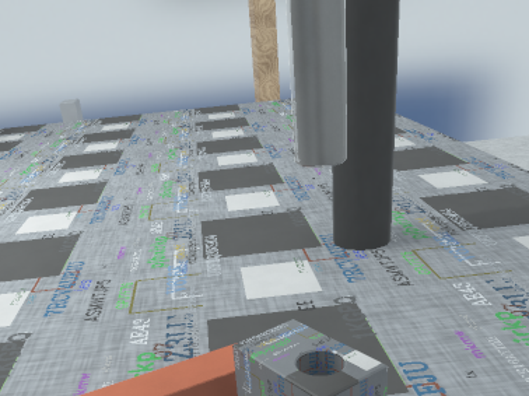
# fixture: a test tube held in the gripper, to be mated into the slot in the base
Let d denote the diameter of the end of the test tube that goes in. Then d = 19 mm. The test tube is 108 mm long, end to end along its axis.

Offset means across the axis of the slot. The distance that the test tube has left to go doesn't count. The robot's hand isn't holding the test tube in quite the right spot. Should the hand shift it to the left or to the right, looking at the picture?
It should shift it to the left.
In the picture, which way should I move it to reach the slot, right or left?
left
